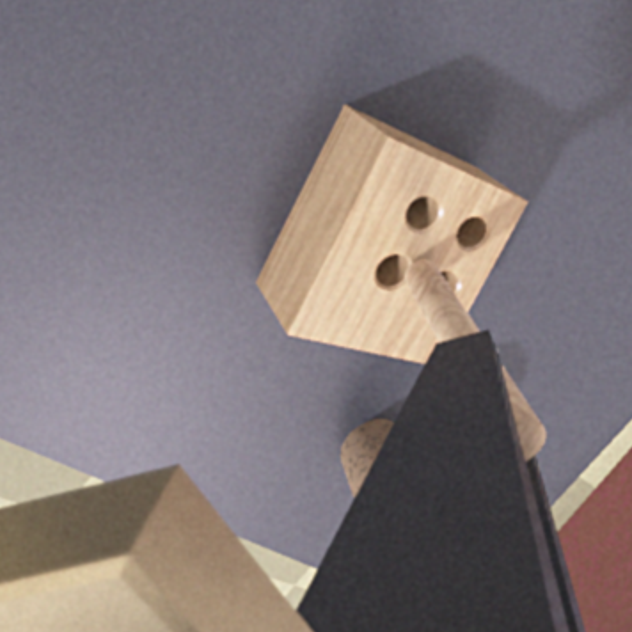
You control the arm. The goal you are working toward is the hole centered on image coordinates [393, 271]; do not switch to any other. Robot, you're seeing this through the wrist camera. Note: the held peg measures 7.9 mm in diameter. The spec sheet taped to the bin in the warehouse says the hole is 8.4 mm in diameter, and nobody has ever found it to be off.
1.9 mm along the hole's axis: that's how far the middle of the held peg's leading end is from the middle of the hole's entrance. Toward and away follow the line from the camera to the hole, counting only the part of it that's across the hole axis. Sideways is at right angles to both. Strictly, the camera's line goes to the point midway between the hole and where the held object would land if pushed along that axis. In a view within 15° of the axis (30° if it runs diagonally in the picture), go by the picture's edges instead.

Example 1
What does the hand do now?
Swing the held peg's rear end 6 degrees to the right and 12 degrees further from the camera, pivoting on its tip. Shift the held peg 4.2 mm to the left and 4.6 mm nearer to the camera. Then slide it straight in.
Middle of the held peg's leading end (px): [421, 274]
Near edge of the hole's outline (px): [383, 261]
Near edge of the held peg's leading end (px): [411, 263]
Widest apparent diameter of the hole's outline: 37 px
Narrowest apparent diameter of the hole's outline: 29 px
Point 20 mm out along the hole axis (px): [433, 313]
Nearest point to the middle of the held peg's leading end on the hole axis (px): [397, 275]
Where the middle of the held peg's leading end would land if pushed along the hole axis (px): [417, 270]
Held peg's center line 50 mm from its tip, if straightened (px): [542, 395]
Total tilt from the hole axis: 13 degrees
